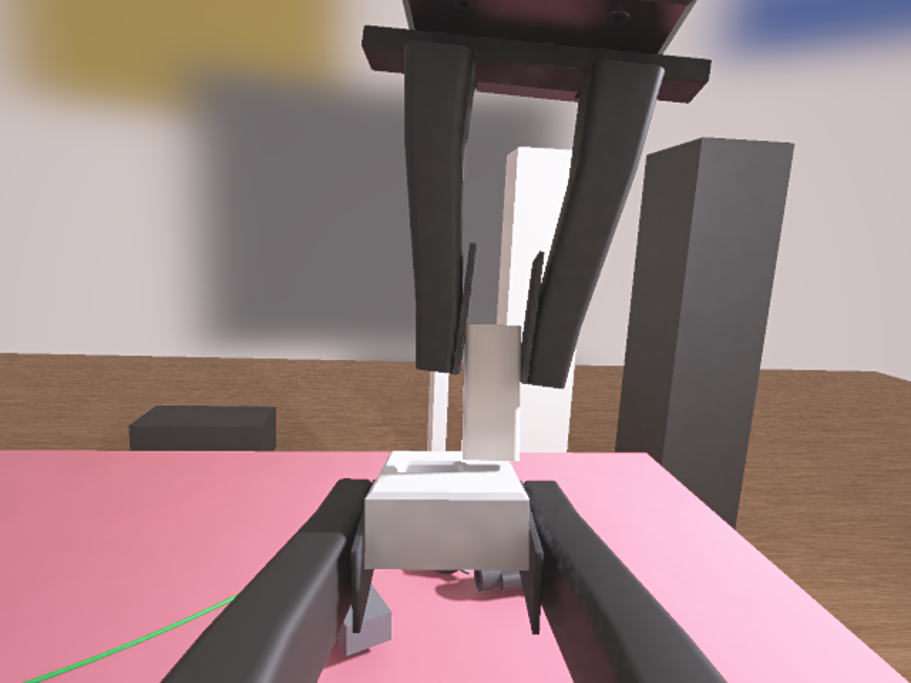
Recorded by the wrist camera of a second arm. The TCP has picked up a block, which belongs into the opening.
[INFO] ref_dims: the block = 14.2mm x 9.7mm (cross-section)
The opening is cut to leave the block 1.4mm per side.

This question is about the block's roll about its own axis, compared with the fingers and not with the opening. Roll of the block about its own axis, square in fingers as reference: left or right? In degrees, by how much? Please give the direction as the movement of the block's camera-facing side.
right, 3 degrees

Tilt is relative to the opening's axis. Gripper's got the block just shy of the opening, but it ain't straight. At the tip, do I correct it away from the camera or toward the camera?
Away

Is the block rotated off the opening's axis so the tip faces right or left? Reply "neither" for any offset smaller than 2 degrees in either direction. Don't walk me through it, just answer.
neither

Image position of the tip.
x=489, y=458

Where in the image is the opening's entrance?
x=431, y=466

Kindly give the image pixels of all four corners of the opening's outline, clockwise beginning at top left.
x=400, y=460, x=463, y=461, x=464, y=472, x=395, y=471

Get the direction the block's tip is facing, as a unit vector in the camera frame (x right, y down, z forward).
[-0.03, 1.00, -0.07]

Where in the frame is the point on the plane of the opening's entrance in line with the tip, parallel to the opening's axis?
x=489, y=467

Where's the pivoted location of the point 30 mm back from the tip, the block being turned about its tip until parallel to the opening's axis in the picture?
x=490, y=341

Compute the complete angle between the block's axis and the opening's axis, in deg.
4 degrees
